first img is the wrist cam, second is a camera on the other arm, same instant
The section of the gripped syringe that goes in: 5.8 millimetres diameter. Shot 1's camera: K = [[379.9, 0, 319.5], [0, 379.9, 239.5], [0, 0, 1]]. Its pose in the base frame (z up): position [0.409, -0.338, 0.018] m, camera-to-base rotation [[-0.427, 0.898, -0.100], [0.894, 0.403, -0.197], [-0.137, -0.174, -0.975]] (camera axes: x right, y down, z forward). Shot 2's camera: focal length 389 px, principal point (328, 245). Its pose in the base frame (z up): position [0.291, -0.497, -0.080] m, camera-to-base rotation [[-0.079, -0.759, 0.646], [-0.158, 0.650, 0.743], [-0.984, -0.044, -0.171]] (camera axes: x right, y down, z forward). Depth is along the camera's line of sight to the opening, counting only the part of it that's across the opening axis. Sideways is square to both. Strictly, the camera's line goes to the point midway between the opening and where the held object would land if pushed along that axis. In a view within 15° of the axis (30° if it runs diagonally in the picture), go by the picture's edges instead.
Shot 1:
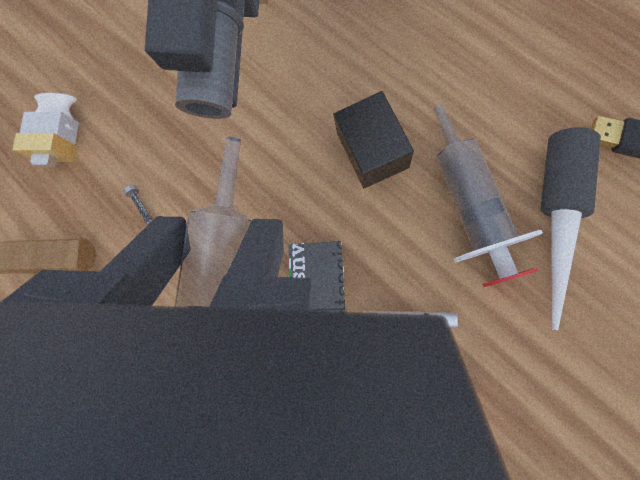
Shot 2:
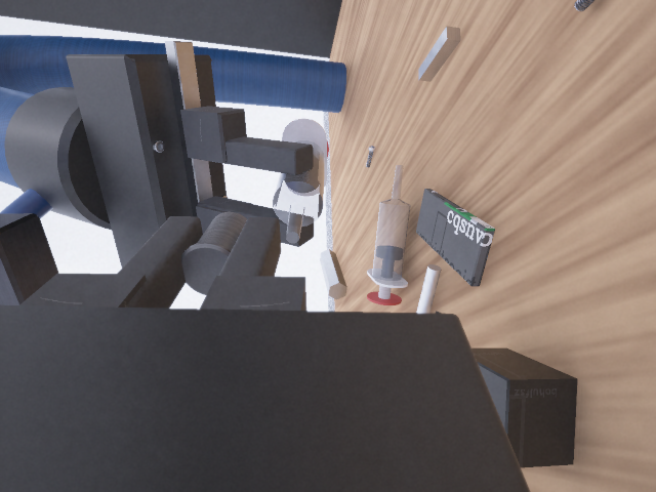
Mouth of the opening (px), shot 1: (203, 109)
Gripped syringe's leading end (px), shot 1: (233, 139)
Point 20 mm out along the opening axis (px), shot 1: (198, 185)
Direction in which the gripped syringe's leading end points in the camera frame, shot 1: [0.14, -0.99, 0.03]
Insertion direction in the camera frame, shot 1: [0.07, -1.00, 0.00]
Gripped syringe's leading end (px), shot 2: (292, 237)
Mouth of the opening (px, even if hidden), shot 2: (232, 231)
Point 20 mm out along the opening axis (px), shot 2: (245, 208)
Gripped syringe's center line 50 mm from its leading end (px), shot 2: (301, 179)
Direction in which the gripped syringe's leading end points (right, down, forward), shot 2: [-0.01, 0.54, -0.84]
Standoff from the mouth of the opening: 2.2 mm
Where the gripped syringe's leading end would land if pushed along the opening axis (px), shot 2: (291, 240)
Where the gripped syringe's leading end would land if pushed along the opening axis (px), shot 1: (234, 132)
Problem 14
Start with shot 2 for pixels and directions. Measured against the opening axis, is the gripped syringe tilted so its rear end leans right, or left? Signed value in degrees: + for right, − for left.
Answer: -3
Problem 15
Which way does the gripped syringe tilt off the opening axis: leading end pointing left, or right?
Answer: Right
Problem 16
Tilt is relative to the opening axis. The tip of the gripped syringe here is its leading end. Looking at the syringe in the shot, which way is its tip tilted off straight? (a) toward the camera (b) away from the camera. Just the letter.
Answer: b
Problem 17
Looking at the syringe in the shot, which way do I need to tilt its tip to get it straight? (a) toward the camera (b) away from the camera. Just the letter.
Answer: a
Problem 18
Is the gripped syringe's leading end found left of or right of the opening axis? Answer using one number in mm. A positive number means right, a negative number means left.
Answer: 19.4
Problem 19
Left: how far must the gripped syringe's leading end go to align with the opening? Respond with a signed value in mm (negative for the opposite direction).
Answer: 19.4
